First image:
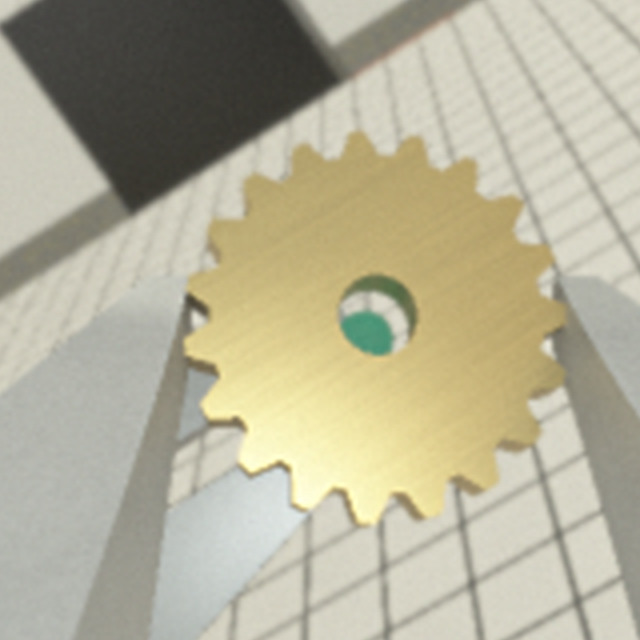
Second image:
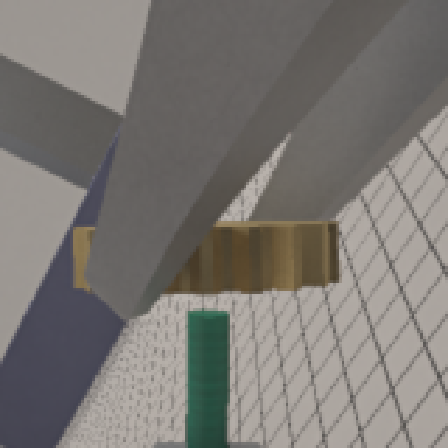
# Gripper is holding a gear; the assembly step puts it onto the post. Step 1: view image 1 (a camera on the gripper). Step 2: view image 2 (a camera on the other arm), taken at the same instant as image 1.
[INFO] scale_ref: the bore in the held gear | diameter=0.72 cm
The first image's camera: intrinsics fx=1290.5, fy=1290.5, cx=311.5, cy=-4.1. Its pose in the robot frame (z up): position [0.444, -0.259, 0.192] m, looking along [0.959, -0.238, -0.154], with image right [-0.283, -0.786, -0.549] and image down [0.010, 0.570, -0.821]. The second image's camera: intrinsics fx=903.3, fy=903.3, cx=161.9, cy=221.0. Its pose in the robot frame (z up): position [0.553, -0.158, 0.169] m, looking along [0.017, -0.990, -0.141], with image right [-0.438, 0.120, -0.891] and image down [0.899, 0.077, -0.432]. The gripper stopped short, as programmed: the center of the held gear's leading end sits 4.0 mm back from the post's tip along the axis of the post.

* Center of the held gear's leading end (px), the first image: [369, 330]
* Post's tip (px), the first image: [365, 339]
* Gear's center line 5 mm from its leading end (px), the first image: [374, 320]
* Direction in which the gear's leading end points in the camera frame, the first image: [-0.05, 0.42, 0.91]
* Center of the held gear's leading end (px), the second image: [206, 282]
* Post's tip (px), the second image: [207, 313]
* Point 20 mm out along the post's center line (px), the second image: [208, 160]
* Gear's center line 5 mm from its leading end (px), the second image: [205, 244]
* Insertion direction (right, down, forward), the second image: [0.00, 1.00, 0.08]
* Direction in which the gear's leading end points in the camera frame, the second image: [0.03, 1.00, 0.02]
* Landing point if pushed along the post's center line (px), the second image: [206, 312]
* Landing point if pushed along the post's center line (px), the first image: [367, 335]
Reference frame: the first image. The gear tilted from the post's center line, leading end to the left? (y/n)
Yes
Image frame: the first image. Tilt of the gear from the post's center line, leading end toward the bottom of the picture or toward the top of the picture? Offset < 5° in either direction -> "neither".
neither
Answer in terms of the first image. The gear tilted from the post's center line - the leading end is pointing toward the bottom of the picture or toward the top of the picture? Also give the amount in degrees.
Down, 3°
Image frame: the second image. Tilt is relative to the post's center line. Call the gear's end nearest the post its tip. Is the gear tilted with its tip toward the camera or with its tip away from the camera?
It's tilted 3° with its tip toward the camera.
